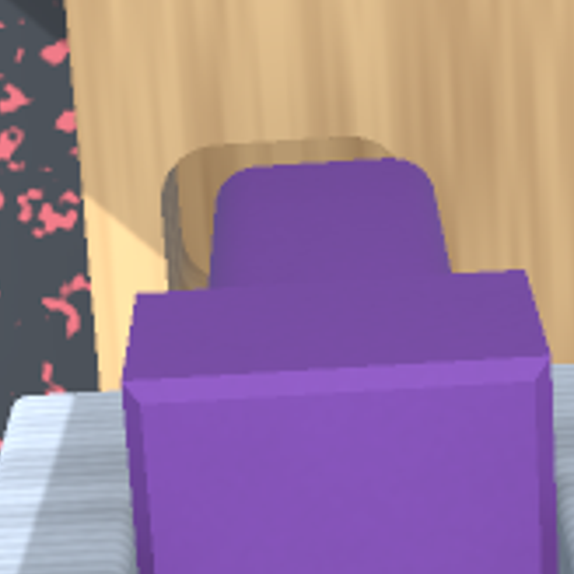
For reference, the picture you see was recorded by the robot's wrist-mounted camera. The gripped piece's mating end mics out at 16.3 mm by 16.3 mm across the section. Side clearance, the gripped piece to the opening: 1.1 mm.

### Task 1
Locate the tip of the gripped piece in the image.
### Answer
(328, 268)
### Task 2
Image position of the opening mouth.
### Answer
(288, 259)
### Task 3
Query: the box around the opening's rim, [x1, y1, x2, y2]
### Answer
[156, 132, 417, 381]
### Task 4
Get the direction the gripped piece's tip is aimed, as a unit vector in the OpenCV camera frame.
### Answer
[0.04, -0.31, 0.95]
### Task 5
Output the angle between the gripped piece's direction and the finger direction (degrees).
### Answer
0.0
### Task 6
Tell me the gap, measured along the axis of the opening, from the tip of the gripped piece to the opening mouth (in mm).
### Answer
3.7
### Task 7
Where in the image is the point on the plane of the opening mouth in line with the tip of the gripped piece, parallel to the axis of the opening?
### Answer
(327, 253)
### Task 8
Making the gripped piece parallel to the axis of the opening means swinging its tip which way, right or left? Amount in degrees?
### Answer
0.1 degrees left
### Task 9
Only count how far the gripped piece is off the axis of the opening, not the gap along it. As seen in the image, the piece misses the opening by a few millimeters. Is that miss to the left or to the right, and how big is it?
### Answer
To the right, 3.0 mm
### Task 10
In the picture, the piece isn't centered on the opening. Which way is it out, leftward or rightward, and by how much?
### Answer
Rightward, 3.0 mm
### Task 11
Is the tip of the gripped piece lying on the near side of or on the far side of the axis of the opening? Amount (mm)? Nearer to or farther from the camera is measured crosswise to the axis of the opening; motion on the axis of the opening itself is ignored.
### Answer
0.3 mm to the near side
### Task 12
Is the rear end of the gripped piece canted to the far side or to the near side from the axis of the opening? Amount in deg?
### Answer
0.1 degrees to the near side
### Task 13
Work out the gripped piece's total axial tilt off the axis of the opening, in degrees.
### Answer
0.2
